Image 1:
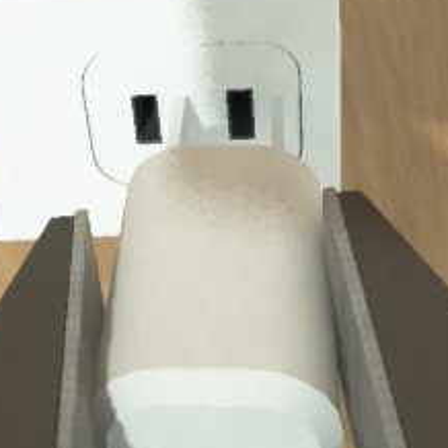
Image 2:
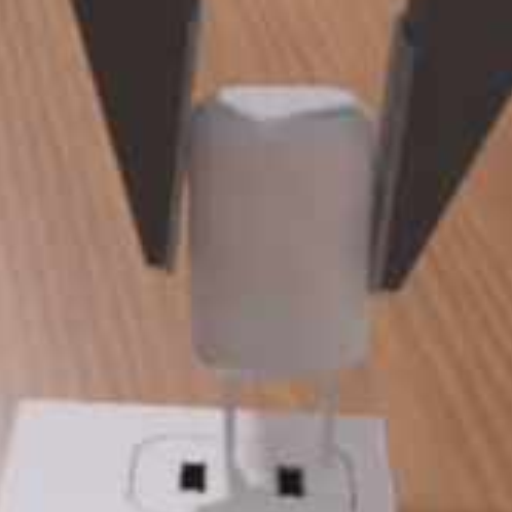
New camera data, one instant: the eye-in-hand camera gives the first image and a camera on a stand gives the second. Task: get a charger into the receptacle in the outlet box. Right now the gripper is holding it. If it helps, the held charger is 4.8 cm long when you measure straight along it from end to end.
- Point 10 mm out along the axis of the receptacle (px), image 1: (193, 166)
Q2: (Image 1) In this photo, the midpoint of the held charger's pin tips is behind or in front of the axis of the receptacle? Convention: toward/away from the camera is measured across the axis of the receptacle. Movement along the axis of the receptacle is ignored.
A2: In front
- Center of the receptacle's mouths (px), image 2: (241, 479)
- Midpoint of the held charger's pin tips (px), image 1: (228, 114)
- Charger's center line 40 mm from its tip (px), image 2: (279, 168)
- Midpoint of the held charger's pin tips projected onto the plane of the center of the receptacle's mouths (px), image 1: (228, 105)
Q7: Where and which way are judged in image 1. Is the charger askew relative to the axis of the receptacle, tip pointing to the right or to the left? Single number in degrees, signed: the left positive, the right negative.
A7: -3.3
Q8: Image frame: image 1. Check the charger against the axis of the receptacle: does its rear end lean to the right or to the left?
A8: Left
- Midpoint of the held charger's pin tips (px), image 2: (279, 462)
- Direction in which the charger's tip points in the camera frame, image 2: [0.01, 0.91, 0.42]
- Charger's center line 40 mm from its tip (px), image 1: (216, 375)
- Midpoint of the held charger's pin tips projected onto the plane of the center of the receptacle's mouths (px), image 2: (278, 475)
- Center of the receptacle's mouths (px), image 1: (193, 117)
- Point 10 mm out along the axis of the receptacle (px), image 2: (245, 409)
